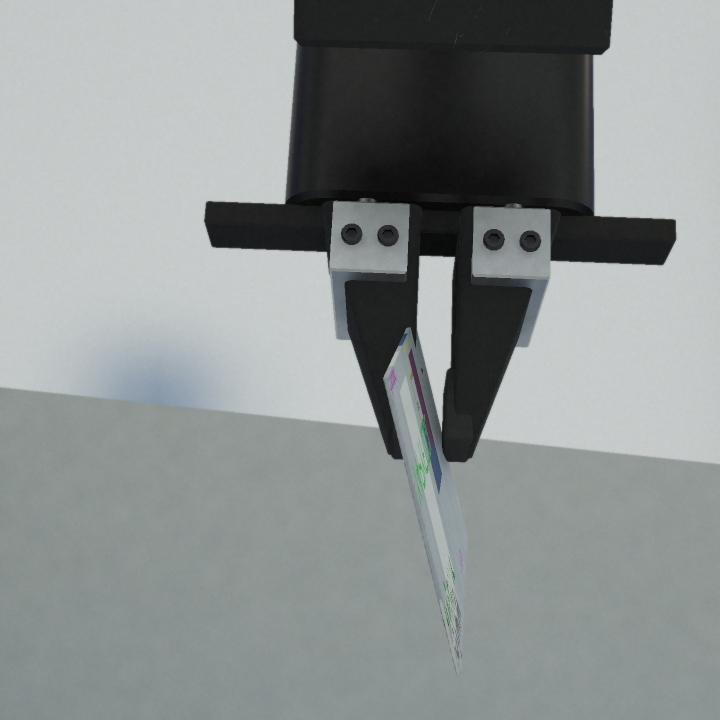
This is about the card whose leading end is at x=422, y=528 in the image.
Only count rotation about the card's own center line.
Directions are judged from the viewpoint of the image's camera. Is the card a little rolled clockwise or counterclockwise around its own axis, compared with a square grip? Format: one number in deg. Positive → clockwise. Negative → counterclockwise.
-16
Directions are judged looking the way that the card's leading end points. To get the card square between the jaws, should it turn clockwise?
no
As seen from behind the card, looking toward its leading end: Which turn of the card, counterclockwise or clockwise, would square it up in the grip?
counterclockwise
